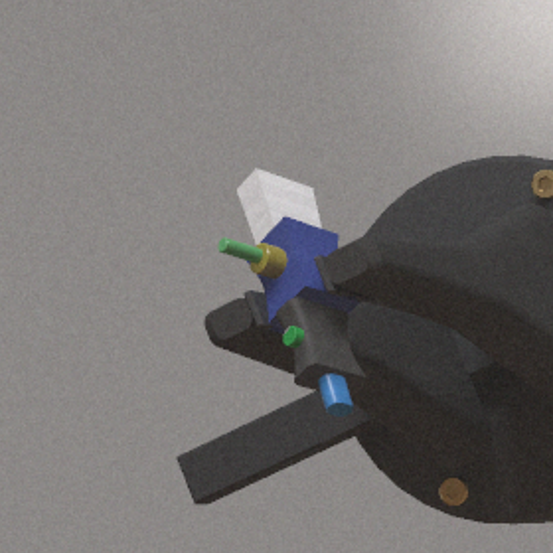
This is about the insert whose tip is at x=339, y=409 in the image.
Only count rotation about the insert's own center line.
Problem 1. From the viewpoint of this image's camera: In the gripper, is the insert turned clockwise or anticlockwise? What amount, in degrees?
23 degrees anticlockwise

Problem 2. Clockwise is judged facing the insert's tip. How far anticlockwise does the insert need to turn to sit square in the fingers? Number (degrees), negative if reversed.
-23
